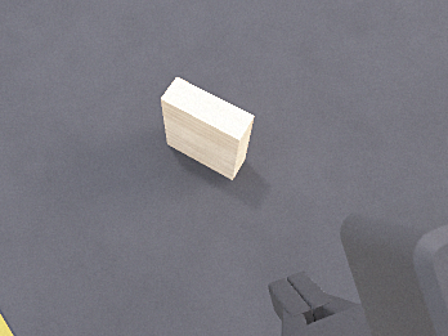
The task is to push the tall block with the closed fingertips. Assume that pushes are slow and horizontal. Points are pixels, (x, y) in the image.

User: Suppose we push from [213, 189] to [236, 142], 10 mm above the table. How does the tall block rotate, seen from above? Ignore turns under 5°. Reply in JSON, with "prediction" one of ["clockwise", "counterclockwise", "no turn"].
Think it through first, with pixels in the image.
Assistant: In the image, it goes mostly up.
The center of mass is at [206, 131]. Projected to the push's height, it's at [205, 146].
The push's line passes right of the center of mass.
Pushing up, right of the center of mass, turns it counterclockwise.
Answer: {"prediction": "counterclockwise"}
